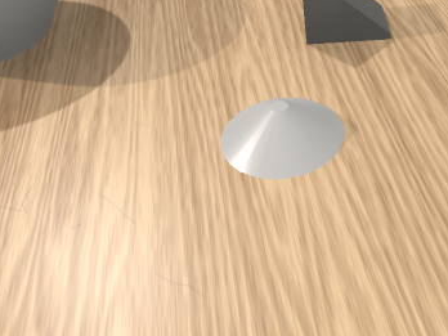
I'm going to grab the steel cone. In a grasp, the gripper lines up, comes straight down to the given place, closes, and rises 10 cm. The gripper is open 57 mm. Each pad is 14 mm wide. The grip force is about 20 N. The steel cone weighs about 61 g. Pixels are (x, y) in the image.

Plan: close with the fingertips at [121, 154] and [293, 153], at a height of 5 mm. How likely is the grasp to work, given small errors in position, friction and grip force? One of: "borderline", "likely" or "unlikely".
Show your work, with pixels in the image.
Way in: a finger hits the steel cone at [297, 131].
Answer: unlikely
